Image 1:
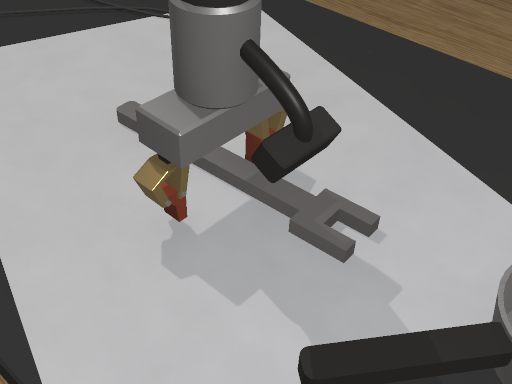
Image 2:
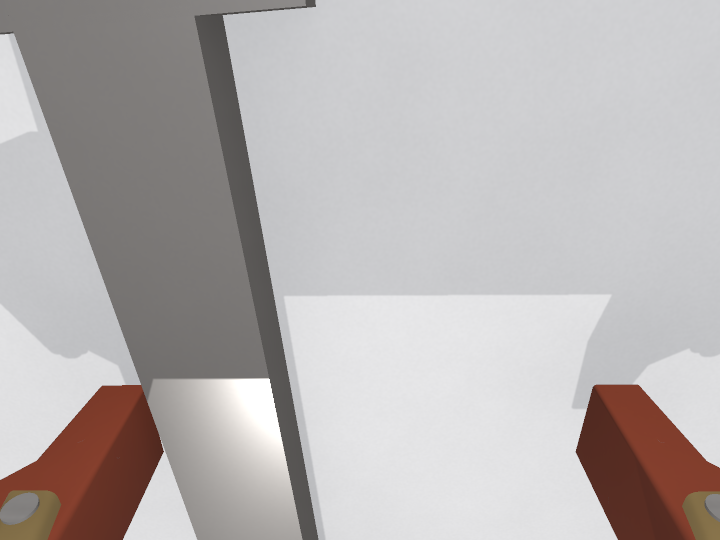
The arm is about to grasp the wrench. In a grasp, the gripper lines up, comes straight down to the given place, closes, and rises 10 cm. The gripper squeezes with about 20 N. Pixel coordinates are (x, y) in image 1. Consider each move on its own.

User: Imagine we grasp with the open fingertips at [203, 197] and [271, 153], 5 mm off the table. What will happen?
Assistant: It's held firmly, and lifts cleanly.

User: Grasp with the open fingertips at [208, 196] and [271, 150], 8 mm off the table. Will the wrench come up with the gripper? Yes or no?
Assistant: Yes

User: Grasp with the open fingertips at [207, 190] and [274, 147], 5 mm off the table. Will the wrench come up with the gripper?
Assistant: Yes.

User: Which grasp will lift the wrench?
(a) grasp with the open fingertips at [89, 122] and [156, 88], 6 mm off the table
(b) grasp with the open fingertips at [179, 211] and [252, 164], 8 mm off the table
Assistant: (b)

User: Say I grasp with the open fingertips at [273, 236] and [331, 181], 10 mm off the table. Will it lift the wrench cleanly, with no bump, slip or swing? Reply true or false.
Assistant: false

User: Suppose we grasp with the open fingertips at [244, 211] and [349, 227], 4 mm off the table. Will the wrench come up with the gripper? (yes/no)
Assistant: no

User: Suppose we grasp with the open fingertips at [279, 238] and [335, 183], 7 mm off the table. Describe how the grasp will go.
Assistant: It swings in the fingers, since they grip too far from its center of mass.

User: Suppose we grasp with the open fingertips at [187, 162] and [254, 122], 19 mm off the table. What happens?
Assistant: The fingers miss it, and close on air.

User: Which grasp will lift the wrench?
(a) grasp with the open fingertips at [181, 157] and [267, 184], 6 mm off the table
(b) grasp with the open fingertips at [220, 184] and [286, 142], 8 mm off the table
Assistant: (b)

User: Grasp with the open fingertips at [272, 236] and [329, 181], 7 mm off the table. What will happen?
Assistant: It swings in the fingers, since they grip too far from its center of mass.
